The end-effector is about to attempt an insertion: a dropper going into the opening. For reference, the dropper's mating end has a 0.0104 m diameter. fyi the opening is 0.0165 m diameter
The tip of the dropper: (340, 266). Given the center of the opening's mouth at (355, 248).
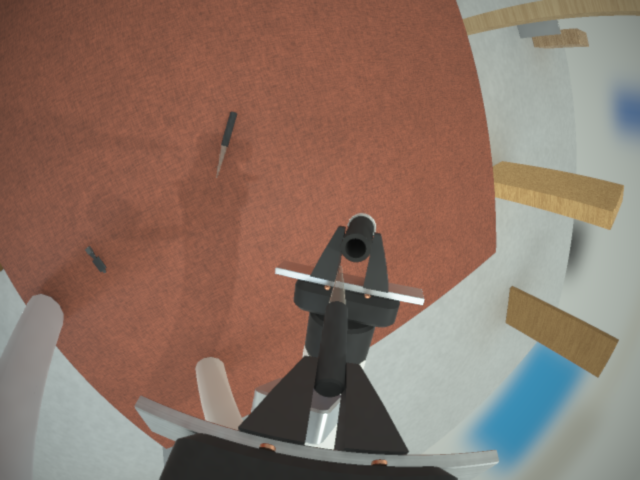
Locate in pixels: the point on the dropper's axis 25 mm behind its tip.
(339, 284)

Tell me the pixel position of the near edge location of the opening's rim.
(358, 238)

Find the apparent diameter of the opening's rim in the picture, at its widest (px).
21

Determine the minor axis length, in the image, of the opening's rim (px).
20

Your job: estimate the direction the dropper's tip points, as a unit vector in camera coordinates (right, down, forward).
[0.10, -0.37, 0.92]

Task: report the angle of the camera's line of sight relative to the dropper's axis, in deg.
27

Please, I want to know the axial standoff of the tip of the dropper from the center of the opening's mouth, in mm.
20.4

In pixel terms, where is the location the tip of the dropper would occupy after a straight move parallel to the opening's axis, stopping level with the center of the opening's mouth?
(344, 255)

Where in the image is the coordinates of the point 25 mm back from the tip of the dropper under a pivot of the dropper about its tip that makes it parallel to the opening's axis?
(334, 282)

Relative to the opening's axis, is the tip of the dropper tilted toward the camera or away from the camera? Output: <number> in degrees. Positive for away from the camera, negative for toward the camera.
0

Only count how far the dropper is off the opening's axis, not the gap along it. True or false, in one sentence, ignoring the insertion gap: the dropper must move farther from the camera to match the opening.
False, it must not move farther from the camera.
